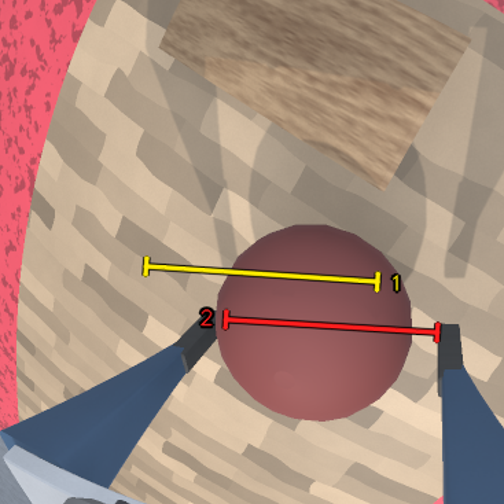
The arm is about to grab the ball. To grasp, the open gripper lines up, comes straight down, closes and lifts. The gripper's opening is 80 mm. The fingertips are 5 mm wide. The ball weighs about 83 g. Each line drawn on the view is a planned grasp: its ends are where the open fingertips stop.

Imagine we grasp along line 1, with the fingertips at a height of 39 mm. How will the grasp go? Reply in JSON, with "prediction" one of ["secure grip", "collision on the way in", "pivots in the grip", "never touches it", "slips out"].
{"prediction": "collision on the way in"}
